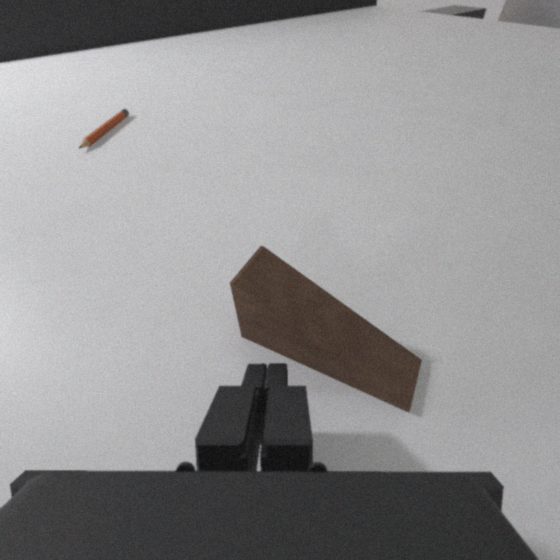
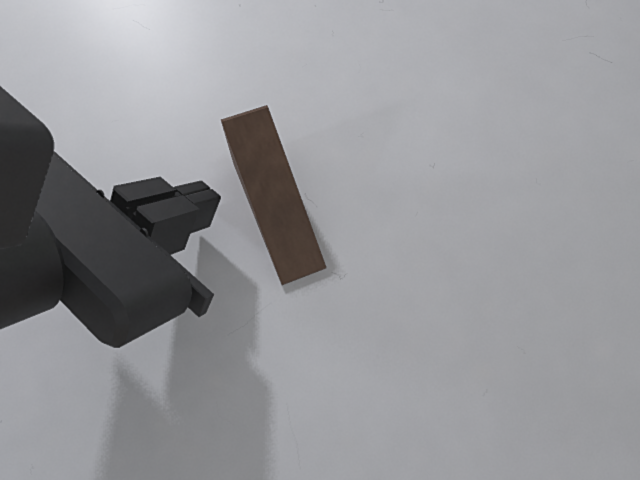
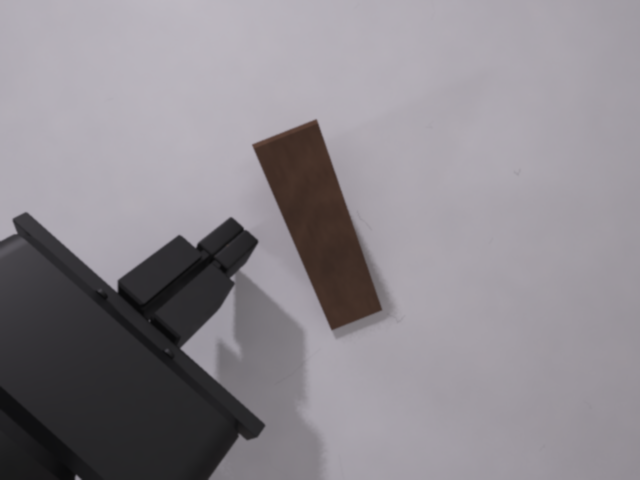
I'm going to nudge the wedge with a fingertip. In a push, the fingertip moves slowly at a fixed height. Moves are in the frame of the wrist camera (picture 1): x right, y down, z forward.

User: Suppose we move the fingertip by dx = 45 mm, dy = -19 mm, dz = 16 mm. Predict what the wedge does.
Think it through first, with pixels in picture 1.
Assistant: The push goes from [267, 388] to [355, 340].
In picture 1, it goes mostly right.
The center of mass is at [305, 323].
The push's line passes below the center of mass.
Pushing right, below the center of mass, turns it counterclockwise.
Answer: It slides, and turns counterclockwise by about 25° (seen from above).

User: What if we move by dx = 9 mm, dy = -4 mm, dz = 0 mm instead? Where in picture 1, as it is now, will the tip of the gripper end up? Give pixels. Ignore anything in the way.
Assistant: [286, 380]

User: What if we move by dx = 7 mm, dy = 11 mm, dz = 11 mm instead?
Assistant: [281, 402]

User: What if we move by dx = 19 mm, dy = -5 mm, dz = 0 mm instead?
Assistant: [309, 377]

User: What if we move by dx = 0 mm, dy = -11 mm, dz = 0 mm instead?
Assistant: [267, 365]

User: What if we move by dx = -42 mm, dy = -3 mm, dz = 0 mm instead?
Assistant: [177, 382]

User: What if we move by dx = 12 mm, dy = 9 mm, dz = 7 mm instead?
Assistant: [292, 402]
